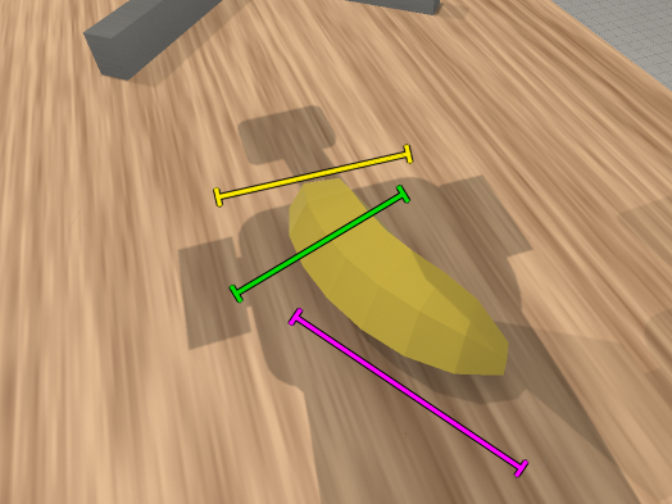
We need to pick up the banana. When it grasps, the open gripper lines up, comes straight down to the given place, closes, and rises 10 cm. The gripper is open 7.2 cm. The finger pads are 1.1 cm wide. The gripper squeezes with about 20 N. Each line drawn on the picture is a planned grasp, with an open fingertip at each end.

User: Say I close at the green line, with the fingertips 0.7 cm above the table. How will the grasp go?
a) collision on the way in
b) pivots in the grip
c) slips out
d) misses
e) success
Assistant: e
